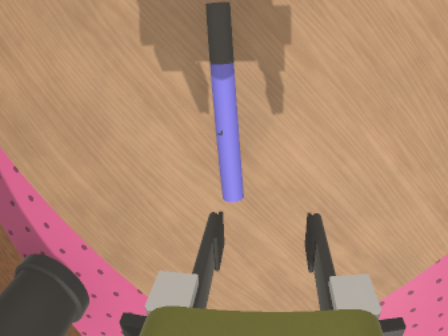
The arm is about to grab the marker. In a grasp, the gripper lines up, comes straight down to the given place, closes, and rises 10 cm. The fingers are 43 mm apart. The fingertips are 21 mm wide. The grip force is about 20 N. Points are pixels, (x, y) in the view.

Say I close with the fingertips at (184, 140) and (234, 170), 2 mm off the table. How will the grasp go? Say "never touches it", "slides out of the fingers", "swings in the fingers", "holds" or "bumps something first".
bumps something first
